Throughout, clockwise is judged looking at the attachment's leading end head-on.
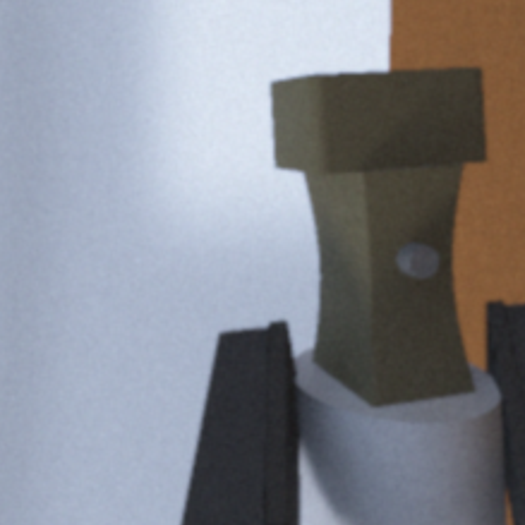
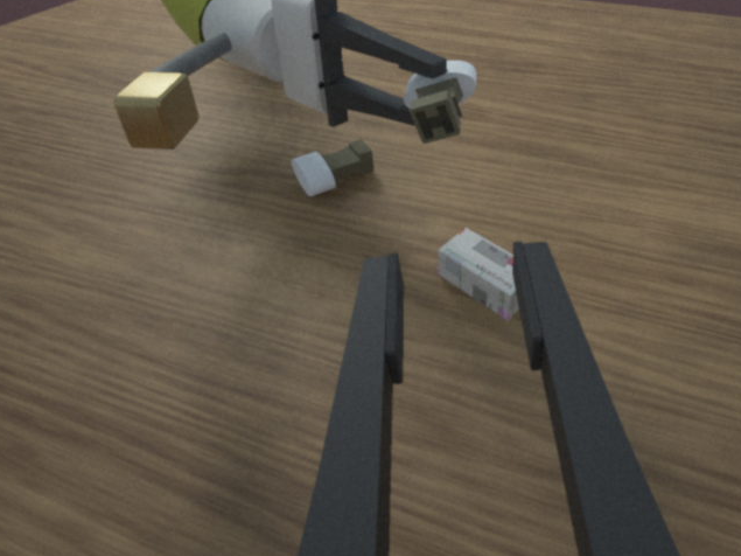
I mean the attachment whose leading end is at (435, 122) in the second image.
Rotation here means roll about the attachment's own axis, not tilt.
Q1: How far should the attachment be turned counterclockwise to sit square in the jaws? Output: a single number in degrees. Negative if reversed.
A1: -18.7
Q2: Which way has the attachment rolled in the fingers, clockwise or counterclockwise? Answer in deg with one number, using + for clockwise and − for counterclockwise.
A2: -18.7
